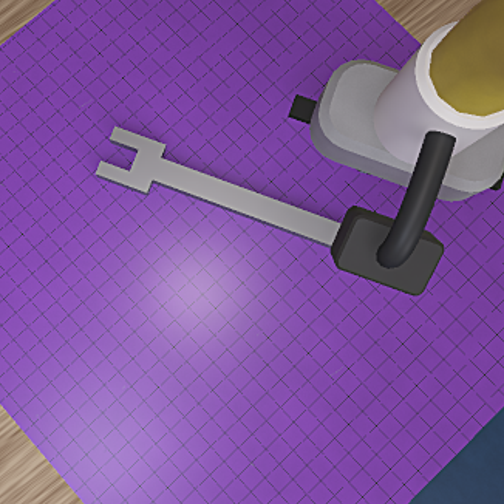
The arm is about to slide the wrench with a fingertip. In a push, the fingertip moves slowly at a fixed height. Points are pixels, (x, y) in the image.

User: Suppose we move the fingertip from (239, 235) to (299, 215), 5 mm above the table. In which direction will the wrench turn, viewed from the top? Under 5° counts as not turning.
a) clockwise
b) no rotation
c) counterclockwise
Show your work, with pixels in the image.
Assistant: In the image, it goes mostly right.
The center of mass is at (227, 196).
The push's line passes below the center of mass.
Pushing right, below the center of mass, turns it counterclockwise.
Answer: c
